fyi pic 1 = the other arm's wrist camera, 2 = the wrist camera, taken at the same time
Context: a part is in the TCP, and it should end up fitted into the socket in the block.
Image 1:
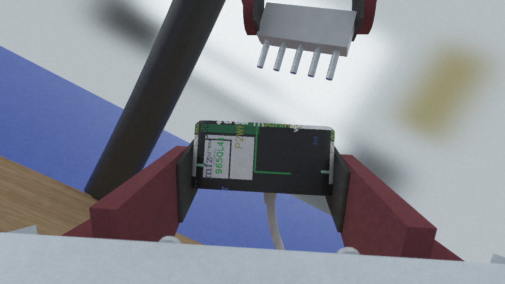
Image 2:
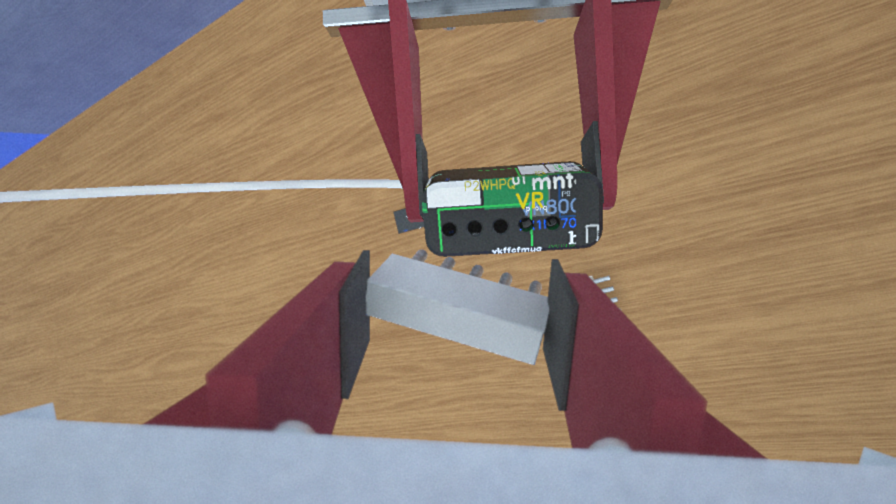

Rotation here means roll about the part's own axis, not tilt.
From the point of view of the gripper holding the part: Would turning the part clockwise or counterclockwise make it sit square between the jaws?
Counterclockwise
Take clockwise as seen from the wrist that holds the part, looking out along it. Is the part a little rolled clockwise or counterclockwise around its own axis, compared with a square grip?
Clockwise
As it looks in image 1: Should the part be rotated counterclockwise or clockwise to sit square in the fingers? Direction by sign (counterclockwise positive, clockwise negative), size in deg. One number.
-8
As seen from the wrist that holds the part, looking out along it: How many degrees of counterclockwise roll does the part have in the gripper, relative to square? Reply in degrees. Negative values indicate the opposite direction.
-8
